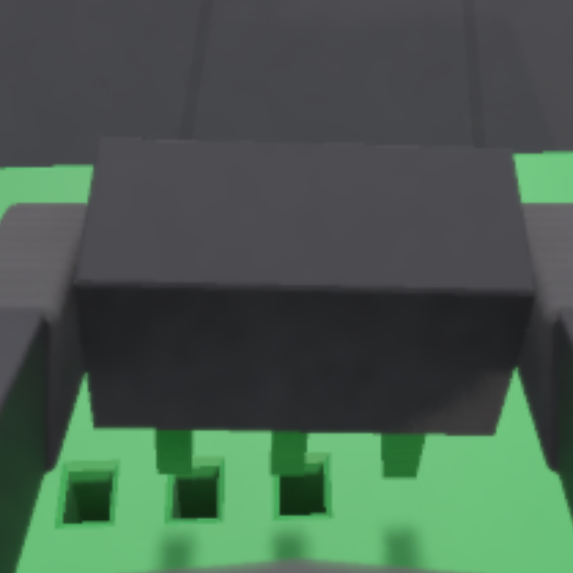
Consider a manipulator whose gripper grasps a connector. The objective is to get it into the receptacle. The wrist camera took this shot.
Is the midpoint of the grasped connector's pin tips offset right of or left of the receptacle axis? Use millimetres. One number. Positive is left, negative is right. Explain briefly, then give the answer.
Tip at (287, 456), receptacle at (195, 489)
Gap along the axis ≈ 8.7 mm
Pushed straight in, it lands at (287, 492)
Its miss has a component of 92.4 px right
Scale that way ≈ 8.99 px/mm
Offset = 92.4 / 8.99 = 10.3 mm
Answer: -10.3

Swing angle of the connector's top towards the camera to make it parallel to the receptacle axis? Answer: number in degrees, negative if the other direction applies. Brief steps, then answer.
Tip at (287, 456)
30 mm back along its center line: (298, 316)
If it were straight, that would be at (285, 309)
The difference has a component of 8.4 px closer to the camera
At about 10.91 px/mm, that's 8.4 / 10.91 = 0.8 mm
Its top leans asin(0.8 / 30) = 2° that way, so its tip points farther from the camera
Answer: -2

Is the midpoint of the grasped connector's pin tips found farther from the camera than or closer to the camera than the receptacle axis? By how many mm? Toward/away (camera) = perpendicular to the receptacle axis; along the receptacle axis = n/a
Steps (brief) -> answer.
Tip at (287, 456), receptacle at (195, 489)
Gap along the axis ≈ 8.7 mm
Pushed straight in, it lands at (287, 492)
Its miss has a component of 15.5 px closer to the camera
Scale that way ≈ 10.19 px/mm
Offset = 15.5 / 10.19 = 1.5 mm
Answer: 1.5 mm closer

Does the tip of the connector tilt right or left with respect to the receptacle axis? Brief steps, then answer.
Tip at (287, 456)
30 mm back along its center line: (298, 316)
If it were straight, that would be at (285, 309)
The difference has a component of 12.5 px right
At about 10.74 px/mm, that's 12.5 / 10.74 = 1.2 mm
Its top leans asin(1.2 / 30) = 2° that way, so its tip points left
Answer: Left

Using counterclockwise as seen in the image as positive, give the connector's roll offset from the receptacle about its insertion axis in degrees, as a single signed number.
-2

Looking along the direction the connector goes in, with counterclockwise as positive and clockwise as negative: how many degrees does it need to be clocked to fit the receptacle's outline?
2°
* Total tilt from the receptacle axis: 3°
